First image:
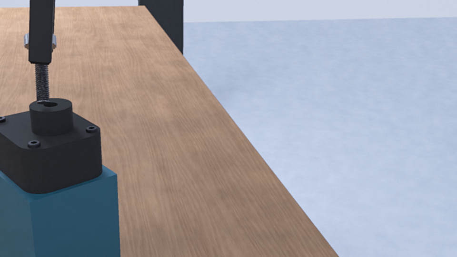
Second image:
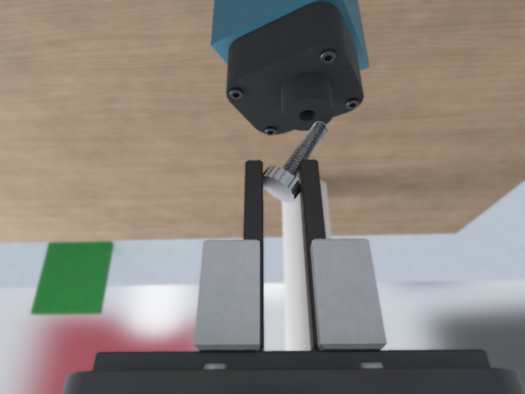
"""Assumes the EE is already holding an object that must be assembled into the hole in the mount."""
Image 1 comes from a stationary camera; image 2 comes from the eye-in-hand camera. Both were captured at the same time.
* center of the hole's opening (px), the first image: [50, 104]
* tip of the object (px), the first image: [43, 102]
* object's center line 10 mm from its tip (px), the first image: [42, 81]
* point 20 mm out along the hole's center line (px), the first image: [47, 62]
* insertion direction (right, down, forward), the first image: [-0.04, 0.93, 0.37]
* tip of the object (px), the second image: [321, 126]
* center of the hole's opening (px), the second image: [307, 115]
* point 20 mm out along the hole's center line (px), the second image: [310, 161]
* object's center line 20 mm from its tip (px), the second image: [294, 165]
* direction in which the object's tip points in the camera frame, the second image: [0.55, -0.76, 0.35]
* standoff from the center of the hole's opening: 2.9 mm
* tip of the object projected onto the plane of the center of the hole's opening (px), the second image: [320, 120]
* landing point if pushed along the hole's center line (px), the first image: [43, 108]

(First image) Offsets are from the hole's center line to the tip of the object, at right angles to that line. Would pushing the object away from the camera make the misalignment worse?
No

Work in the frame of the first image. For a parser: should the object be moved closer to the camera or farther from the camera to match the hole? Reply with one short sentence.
It should be moved farther from the camera.

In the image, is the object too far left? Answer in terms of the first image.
Yes

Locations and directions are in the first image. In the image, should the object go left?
No

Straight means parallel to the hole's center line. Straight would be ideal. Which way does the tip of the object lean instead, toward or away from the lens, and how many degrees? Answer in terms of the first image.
Toward the lens, 33°

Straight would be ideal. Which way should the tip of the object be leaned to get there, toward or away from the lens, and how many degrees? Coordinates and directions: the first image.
Away from the lens, 33°

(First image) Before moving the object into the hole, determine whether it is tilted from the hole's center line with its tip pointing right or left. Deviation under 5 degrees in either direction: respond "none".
none

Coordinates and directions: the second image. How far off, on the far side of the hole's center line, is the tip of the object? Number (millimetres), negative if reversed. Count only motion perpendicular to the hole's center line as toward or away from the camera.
3.7
